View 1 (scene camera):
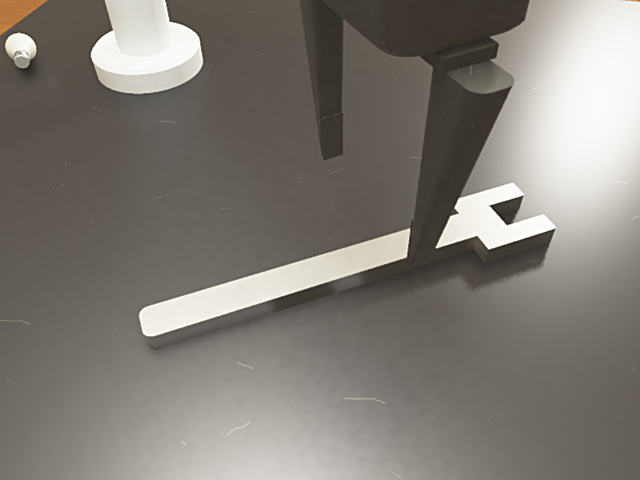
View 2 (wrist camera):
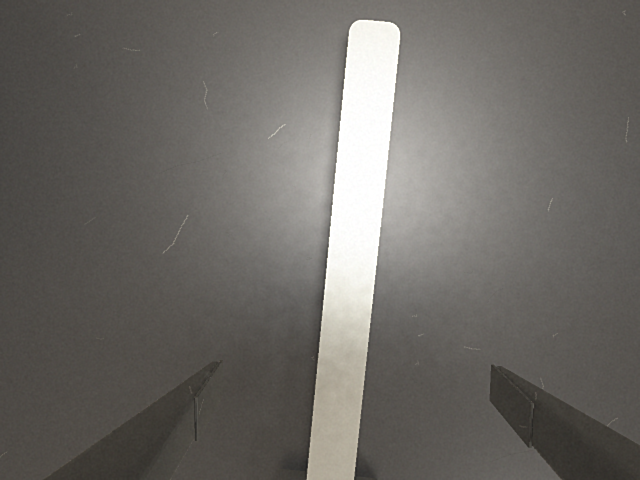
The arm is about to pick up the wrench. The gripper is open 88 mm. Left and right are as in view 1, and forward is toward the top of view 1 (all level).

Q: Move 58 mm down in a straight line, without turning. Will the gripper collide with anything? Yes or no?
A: Yes
